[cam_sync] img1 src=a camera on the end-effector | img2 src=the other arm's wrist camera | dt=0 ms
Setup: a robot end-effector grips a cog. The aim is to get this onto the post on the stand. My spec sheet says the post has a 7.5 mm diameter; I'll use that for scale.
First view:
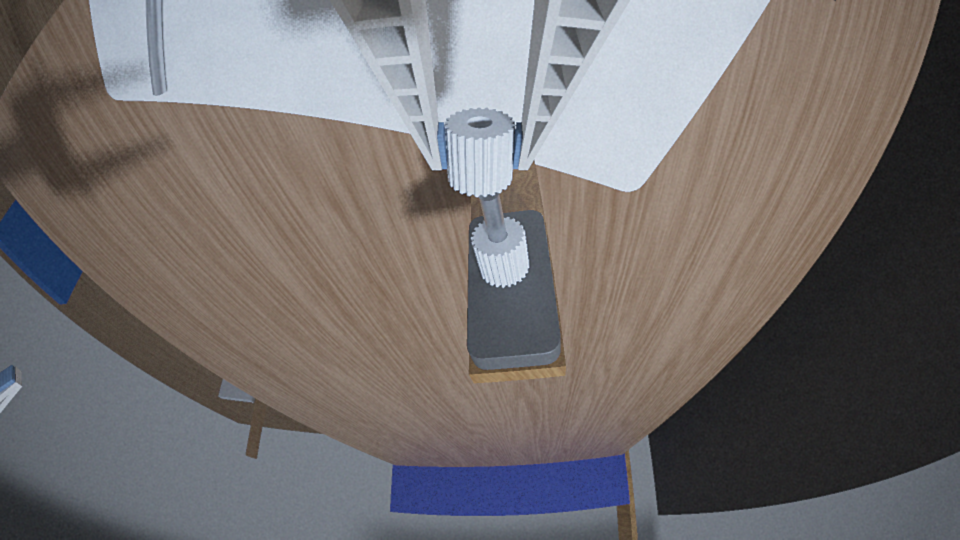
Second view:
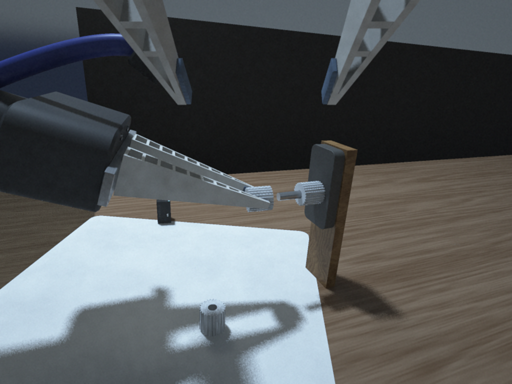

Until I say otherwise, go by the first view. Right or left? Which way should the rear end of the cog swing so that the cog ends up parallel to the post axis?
left
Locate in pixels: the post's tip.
[488, 193]
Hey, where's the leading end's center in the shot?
[479, 176]
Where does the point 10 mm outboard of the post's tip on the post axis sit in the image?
[483, 172]
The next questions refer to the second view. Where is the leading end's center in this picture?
[270, 197]
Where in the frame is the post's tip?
[278, 196]
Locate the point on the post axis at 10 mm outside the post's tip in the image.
[268, 198]
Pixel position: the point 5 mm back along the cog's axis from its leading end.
[265, 198]
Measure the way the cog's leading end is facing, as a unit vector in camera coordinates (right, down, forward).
[0.97, -0.08, 0.22]
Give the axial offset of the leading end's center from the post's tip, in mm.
8.8
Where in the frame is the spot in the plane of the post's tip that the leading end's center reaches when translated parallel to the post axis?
[279, 196]
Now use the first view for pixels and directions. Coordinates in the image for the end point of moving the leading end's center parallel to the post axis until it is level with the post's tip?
[484, 195]
